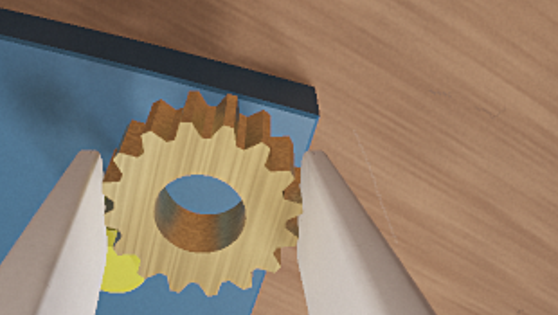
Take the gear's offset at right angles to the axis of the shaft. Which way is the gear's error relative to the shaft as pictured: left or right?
Right
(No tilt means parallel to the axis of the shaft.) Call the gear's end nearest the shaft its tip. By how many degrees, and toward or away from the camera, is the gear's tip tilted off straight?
3.5 degrees, toward the camera.
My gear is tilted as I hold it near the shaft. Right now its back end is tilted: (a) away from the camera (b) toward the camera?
a
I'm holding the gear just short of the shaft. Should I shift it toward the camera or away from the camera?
I should shift it away from the camera.
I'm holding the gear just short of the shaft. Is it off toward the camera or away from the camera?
It's off toward the camera.
